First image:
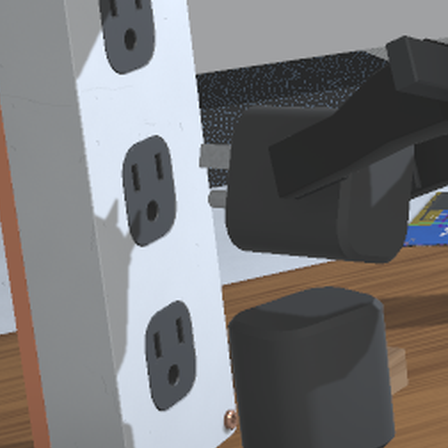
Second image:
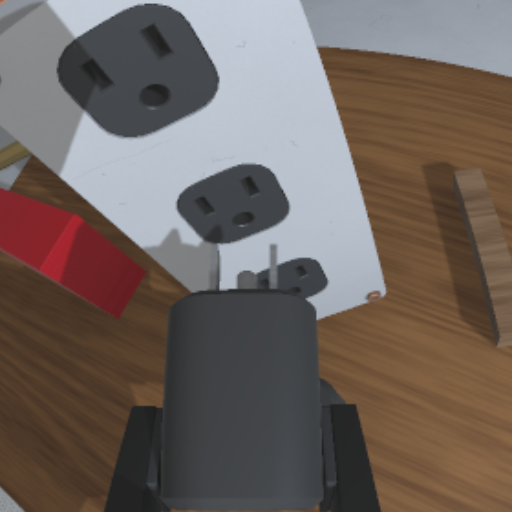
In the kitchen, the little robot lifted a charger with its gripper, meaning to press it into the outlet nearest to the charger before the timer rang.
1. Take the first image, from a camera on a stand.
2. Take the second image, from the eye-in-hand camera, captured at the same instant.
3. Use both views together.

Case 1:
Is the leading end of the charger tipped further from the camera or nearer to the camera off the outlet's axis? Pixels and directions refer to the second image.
nearer
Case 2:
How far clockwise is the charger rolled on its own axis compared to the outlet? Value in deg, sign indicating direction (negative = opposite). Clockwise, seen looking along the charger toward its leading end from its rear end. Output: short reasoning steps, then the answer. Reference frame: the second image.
Across its leading end, its midline runs from (215, 263) to (276, 261)
Matched to the outlet, that would run from (217, 267) to (274, 256)
So it's rolled about 19° clockwise
=> +19
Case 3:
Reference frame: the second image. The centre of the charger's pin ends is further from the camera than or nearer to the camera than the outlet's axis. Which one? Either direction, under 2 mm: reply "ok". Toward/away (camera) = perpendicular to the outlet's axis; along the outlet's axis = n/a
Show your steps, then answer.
The second image: leading end at (245, 262), outlet at (235, 207)
The first image: leading end at (214, 176), outlet at (150, 190)
Let g be the gap along the axis, d the offset away from the second image's camera, and s the offset to the right in the second image
s ≈ -0.7 mm
In the second image it looks 13.0 mm out along the axis: 0.76 g + 0.65 d = 13.0
In the first image it looks -3.9 mm across the axis (down is positive): 1.0 d - 0.01 s = -3.9
Solving: g = 20.4 mm, d = -3.9 mm
=> nearer
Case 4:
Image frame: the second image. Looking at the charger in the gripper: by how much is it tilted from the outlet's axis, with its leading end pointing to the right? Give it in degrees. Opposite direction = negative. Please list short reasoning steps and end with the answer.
Leading end at (245, 262)
50 mm back along its center line: (244, 482)
If it were straight, that would be at (297, 474)
The difference has a component of 53.9 px to the left
At about 5.04 px/mm, that's 53.9 / 5.04 = 10.7 mm
Its rear end leans asin(10.7 / 50) = 12° that way, so its leading end points to the right
=> +12
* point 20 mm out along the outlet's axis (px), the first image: (214, 191)
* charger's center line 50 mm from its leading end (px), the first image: (363, 186)
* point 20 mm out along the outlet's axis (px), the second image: (250, 268)
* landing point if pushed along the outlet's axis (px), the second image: (230, 198)
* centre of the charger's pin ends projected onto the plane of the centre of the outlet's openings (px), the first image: (148, 176)
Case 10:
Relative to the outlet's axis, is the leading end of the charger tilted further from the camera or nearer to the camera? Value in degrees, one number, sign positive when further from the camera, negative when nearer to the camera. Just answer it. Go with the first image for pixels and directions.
+12
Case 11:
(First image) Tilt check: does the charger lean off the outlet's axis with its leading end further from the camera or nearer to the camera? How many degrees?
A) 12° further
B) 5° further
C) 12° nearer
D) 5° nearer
A
